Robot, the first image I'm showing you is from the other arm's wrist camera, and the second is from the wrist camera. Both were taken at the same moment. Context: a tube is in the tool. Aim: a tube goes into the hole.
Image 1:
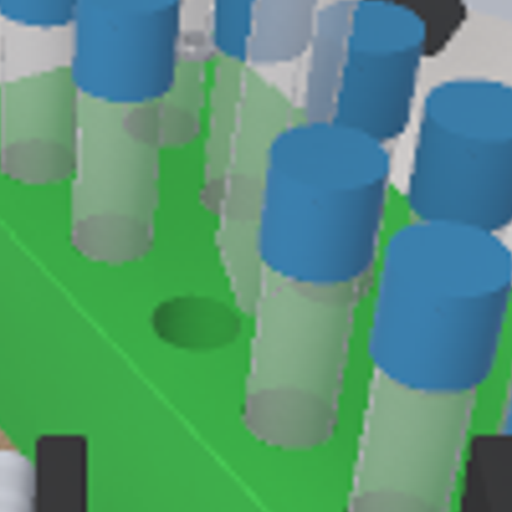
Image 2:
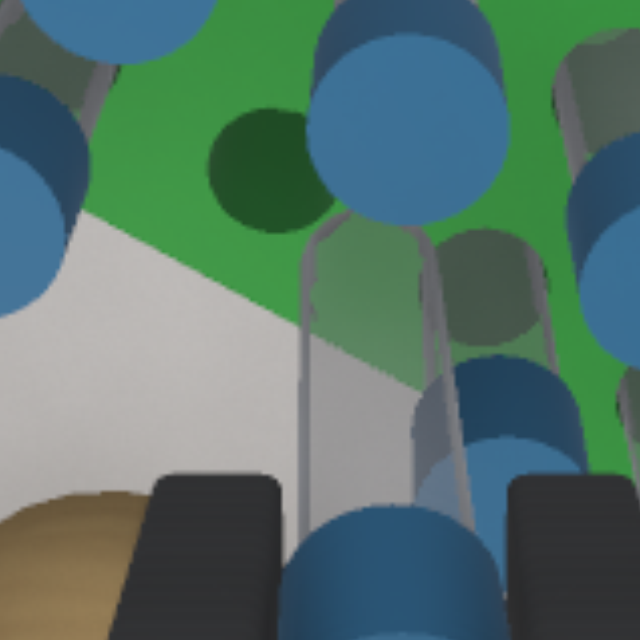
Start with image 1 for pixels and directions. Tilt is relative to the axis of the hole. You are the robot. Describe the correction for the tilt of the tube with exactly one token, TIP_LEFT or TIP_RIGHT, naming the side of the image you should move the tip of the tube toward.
TIP_RIGHT

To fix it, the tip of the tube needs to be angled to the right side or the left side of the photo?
It needs to be angled to the right side.

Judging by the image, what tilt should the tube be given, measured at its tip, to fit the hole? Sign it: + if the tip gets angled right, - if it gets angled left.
2°

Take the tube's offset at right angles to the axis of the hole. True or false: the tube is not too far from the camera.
True

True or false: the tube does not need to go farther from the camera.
False

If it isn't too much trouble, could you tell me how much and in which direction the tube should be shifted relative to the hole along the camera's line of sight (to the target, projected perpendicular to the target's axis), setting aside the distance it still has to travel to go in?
4.4 mm away from the camera

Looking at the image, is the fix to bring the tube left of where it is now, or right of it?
The fix is to bring it left.
